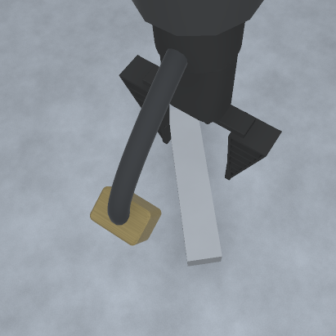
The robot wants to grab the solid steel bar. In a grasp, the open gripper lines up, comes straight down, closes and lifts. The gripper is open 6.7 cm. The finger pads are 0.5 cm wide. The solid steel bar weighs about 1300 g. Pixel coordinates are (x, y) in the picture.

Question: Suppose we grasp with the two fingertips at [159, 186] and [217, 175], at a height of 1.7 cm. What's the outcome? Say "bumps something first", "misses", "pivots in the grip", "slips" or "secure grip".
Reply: secure grip
